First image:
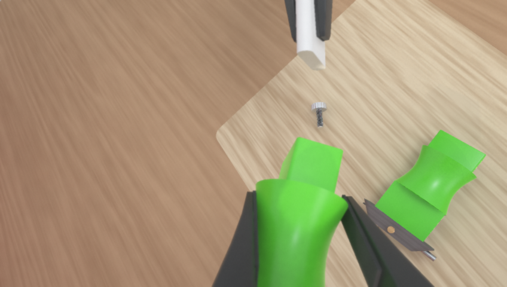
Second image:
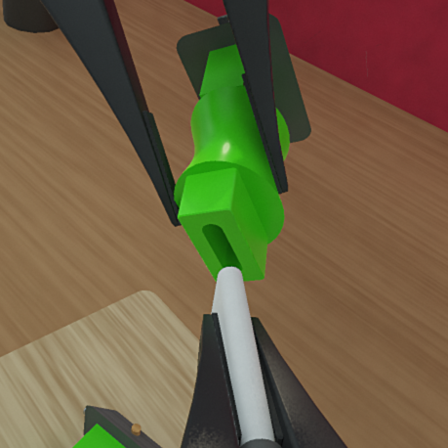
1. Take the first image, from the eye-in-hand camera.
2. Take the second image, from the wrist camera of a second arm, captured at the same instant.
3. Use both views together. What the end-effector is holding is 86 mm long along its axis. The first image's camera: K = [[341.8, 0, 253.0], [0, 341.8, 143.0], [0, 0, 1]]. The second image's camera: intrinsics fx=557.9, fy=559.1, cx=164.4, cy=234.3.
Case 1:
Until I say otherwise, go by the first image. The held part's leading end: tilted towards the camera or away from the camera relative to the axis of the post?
away
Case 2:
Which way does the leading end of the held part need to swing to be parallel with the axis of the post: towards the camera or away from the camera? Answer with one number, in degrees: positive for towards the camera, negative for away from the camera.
+17
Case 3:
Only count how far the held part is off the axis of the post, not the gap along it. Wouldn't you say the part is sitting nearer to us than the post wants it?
No
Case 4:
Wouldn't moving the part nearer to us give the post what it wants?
Yes
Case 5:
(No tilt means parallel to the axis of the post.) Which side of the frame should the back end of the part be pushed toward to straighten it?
Right
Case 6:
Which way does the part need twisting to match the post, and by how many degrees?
Counterclockwise, 27°
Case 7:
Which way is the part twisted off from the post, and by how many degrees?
Clockwise, 27°
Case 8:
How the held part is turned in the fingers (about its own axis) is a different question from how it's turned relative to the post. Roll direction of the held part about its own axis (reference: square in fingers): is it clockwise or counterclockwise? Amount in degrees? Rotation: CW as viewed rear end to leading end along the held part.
clockwise, 1°
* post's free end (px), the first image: [312, 61]
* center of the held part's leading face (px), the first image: [309, 157]
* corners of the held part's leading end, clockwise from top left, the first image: [297, 135], [344, 149], [318, 174], [282, 163]
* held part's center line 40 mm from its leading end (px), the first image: [283, 264]
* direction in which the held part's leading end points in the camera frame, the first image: [0.28, -0.90, 0.33]
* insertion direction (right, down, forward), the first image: [-0.01, -1.00, 0.10]
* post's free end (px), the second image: [224, 306]
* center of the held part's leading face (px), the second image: [222, 249]
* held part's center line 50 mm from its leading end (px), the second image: [239, 136]
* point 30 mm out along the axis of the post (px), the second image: [214, 237]
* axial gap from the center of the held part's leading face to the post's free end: 34.8 mm
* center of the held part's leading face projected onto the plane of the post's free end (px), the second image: [235, 330]
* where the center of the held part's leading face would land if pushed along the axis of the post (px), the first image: [307, 68]
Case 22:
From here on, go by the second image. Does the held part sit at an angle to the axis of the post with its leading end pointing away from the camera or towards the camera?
away
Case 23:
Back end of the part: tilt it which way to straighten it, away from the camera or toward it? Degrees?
Away from the camera, 17°
